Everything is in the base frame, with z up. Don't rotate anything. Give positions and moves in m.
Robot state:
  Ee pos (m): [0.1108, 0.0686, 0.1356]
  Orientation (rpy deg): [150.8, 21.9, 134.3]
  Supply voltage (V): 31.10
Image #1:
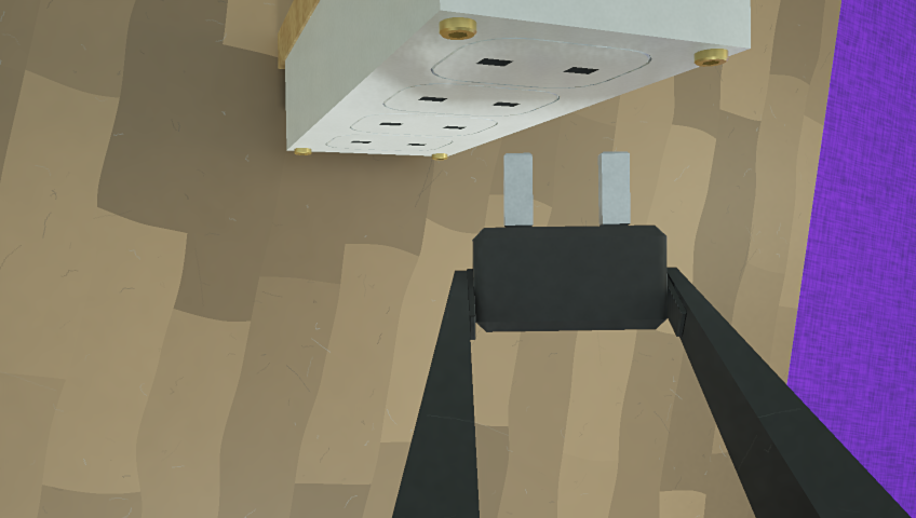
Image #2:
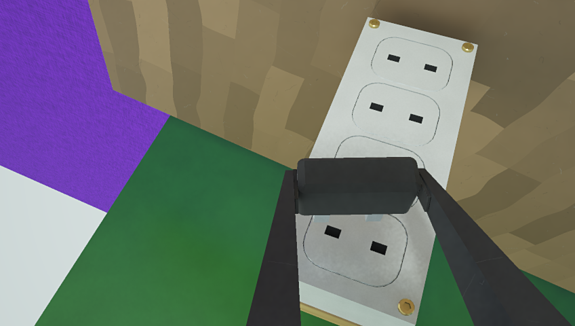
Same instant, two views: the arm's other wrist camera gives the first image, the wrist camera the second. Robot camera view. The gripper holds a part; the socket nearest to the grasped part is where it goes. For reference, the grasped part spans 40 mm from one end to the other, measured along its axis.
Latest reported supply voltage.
31.10 V
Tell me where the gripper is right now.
[0.1108, 0.0686, 0.1356]
